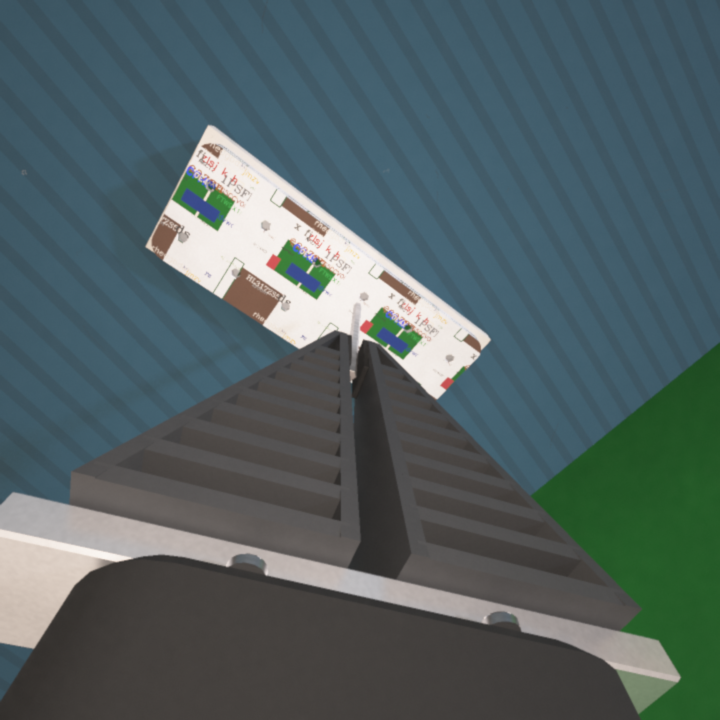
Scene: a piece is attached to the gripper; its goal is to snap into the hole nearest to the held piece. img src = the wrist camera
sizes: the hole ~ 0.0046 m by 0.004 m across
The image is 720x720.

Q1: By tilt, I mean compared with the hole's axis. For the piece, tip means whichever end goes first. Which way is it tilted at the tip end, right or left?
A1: right
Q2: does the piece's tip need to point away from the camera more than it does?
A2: no
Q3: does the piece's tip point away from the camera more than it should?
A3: yes
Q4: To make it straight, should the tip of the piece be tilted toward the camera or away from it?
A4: The tip should be tilted 2° toward the camera.
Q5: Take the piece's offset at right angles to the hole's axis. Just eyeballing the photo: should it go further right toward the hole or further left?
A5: It should go further right.
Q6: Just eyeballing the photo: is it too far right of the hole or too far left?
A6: It's too far left.
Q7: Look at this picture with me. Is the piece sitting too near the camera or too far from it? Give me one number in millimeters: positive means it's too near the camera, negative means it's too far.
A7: -2.0 mm
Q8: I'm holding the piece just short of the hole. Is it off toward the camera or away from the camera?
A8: It's off away from the camera.
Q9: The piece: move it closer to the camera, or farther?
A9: Closer
